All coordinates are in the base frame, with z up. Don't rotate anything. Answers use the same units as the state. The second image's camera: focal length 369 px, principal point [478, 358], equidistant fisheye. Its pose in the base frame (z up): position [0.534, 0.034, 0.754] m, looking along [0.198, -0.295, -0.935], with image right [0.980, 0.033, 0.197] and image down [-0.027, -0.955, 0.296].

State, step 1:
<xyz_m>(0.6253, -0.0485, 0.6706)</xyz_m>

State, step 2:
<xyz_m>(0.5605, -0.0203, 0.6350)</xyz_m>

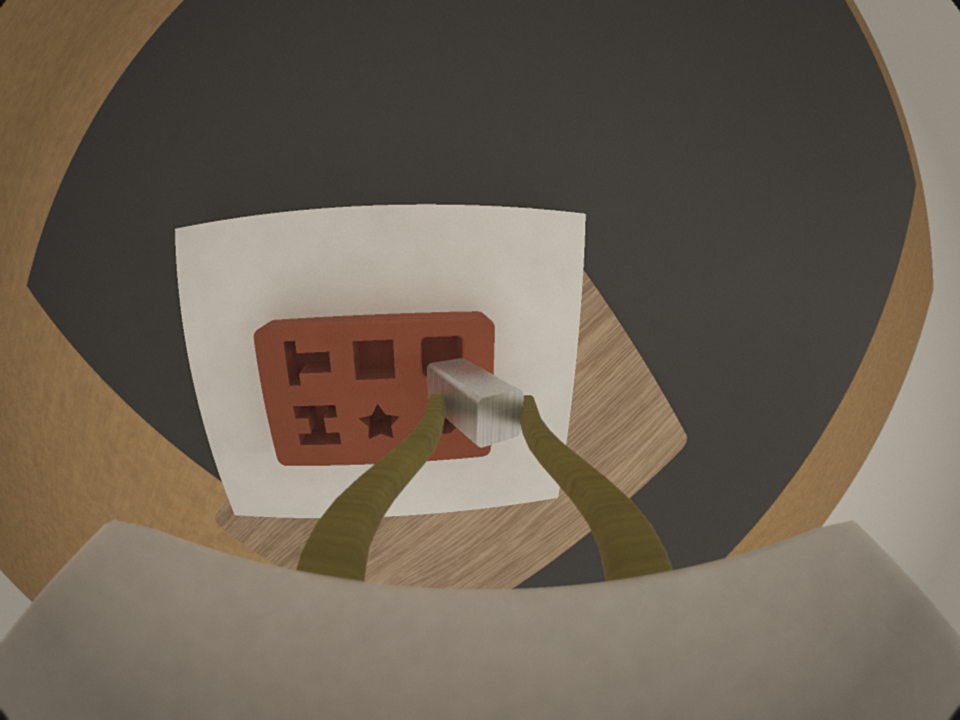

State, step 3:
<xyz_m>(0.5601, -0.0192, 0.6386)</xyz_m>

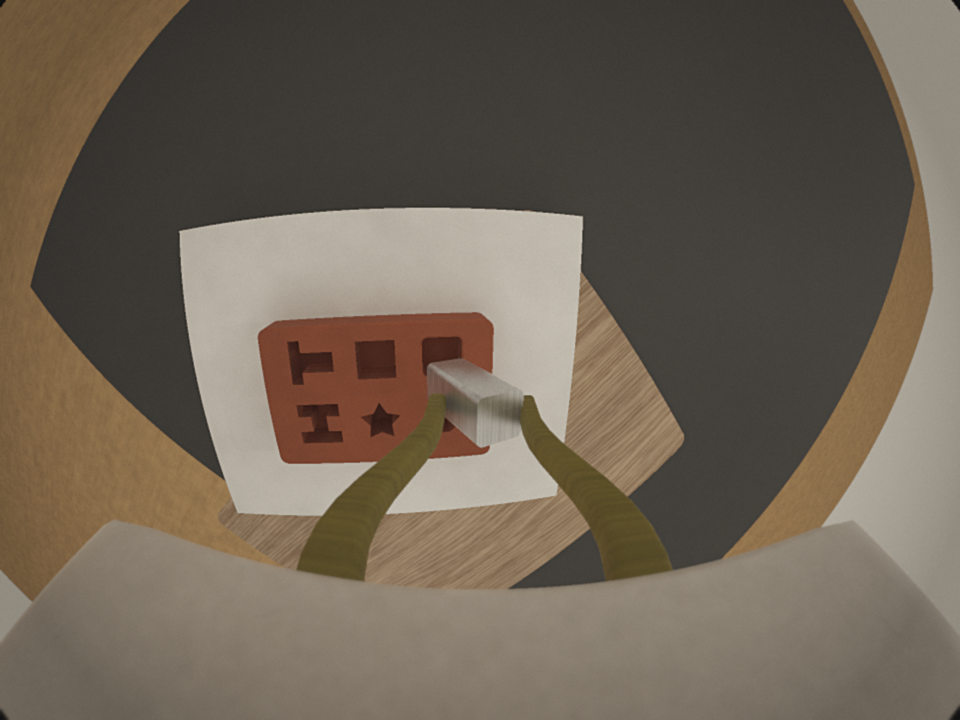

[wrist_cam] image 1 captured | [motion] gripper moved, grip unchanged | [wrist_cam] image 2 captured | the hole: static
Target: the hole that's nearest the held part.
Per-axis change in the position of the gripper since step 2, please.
(-0.0004, 0.0011, 0.0036)
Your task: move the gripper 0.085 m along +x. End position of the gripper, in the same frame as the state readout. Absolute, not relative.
(0.6451, -0.0192, 0.6386)
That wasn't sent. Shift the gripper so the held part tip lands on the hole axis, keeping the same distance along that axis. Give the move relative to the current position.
(-0.0003, 0.0052, 0.0000)
